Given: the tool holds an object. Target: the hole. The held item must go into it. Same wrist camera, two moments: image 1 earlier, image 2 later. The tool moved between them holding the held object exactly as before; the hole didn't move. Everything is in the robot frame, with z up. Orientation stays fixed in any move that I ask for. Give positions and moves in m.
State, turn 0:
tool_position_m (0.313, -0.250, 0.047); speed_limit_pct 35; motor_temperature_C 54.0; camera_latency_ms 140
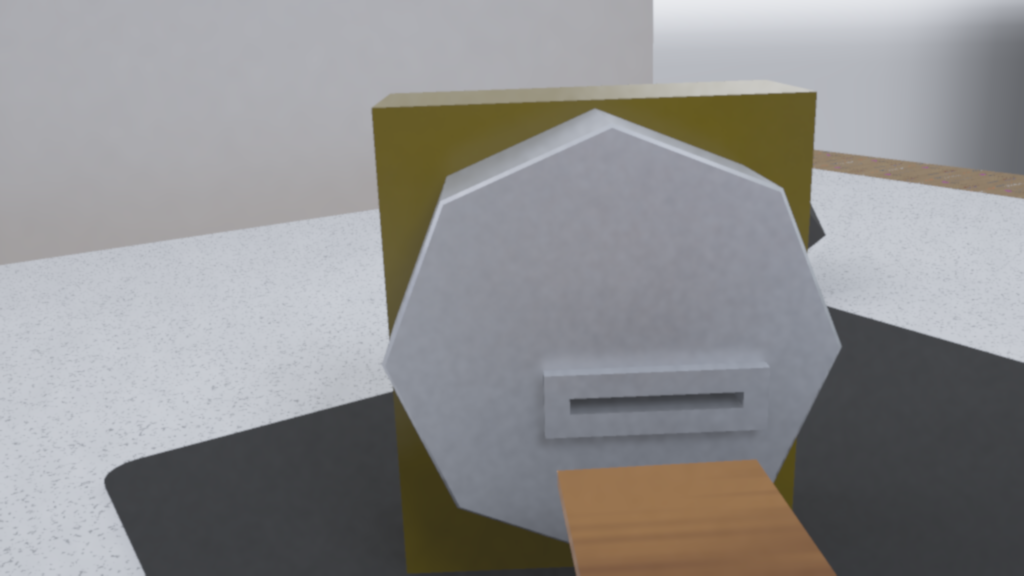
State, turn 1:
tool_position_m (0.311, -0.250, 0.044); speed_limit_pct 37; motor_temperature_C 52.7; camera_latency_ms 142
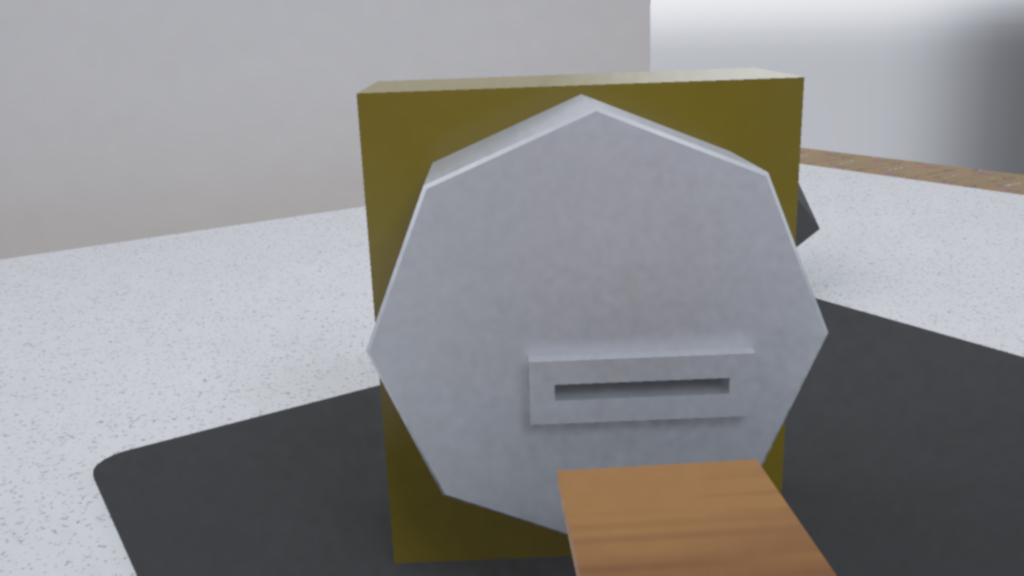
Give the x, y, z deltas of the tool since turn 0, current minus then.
(-0.002, 0.000, -0.003)

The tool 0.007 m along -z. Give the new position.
(0.311, -0.250, 0.037)
